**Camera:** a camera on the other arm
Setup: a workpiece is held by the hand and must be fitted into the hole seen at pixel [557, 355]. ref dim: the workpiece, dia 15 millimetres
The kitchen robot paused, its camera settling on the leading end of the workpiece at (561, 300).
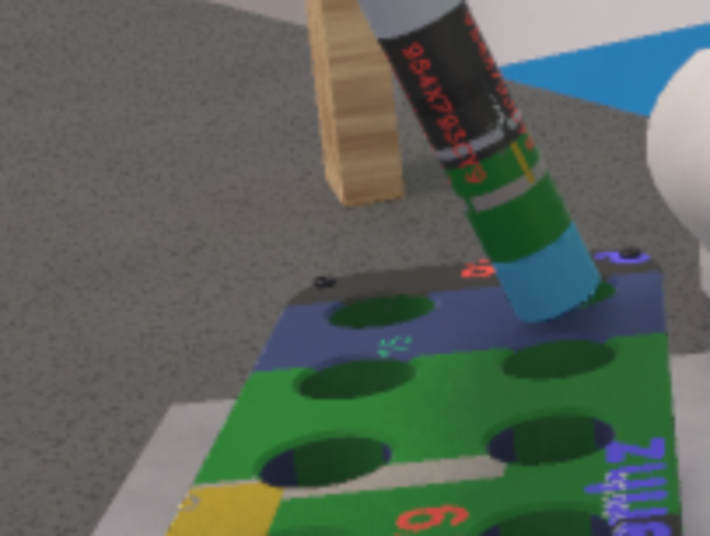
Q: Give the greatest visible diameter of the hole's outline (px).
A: 116 px

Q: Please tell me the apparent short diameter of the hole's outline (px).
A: 41 px

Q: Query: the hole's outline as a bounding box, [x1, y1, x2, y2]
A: [500, 334, 614, 377]

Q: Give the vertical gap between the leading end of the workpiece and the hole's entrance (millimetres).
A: 2.4 mm

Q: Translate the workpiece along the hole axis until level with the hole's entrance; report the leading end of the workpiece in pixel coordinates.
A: (562, 314)

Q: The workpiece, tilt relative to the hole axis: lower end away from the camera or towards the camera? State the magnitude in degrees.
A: Away, 5°

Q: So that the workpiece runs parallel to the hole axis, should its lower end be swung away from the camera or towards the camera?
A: Towards

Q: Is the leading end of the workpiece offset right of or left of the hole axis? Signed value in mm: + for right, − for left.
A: 1.4

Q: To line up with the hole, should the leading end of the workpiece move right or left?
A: Left

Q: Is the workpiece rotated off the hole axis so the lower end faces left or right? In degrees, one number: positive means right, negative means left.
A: 19

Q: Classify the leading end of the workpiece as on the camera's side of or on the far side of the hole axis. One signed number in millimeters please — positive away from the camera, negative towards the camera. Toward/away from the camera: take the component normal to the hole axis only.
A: 18.9

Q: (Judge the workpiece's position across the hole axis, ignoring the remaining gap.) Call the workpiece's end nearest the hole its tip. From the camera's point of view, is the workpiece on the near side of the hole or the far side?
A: The far side.
